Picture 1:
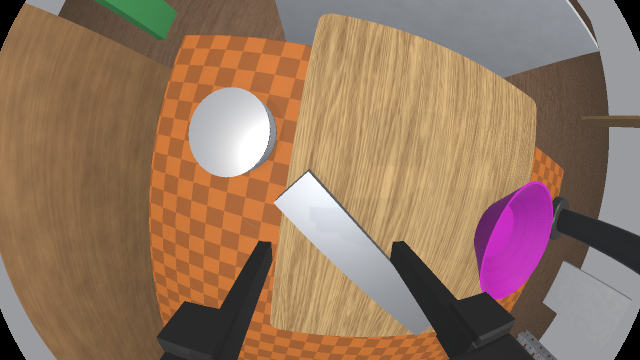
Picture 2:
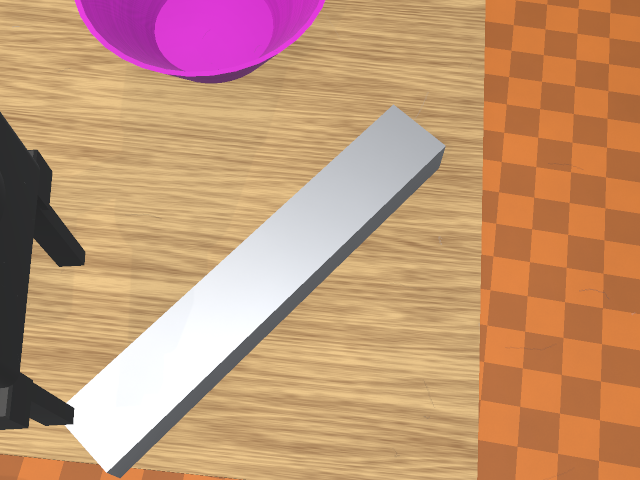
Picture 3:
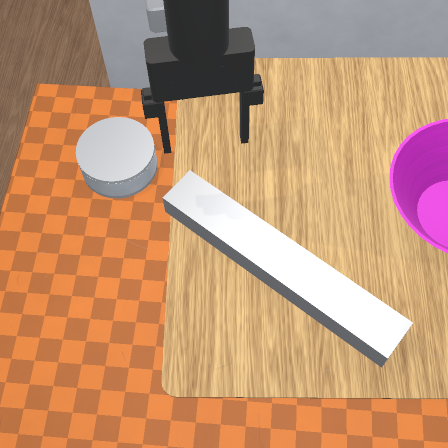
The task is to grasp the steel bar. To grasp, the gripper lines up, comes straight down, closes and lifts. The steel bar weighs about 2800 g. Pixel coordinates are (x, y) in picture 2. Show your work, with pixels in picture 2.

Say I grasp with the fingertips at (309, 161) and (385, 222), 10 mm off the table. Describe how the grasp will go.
Way in: clear.
The fingers overlap it by 19 mm from their tips.
Width at the pads: 44 mm
Once gripped, the pads press on it head-on.
Weight: about 2800 g
Center of mass: (266, 278), 79 mm horizontally from the middle of where it's gripped
That's more twist than the pads can resist.
Answer: It swings in the fingers, since they grip too far from its center of mass.
